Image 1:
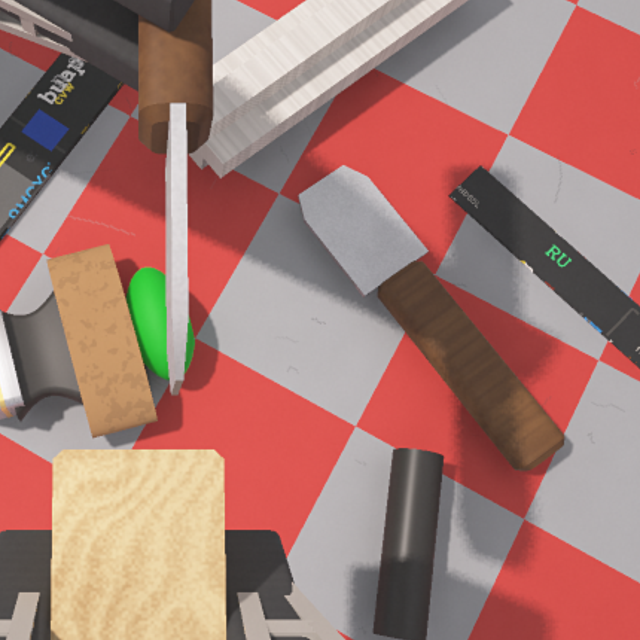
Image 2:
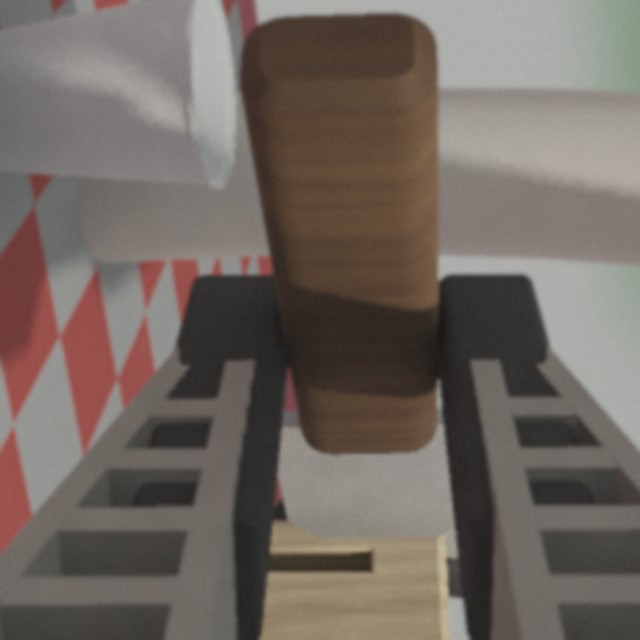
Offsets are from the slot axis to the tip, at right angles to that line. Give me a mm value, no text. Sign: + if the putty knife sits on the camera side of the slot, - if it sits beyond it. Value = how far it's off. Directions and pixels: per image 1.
14
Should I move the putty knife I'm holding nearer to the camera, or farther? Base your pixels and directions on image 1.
I should move it farther.
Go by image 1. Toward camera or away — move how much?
14 mm away from the camera.
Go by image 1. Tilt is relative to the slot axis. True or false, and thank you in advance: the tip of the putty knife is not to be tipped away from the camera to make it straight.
False
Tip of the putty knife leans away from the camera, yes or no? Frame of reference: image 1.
No
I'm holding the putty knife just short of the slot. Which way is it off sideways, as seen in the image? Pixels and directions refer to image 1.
Right.
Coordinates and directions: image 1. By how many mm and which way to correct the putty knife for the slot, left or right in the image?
1 mm left
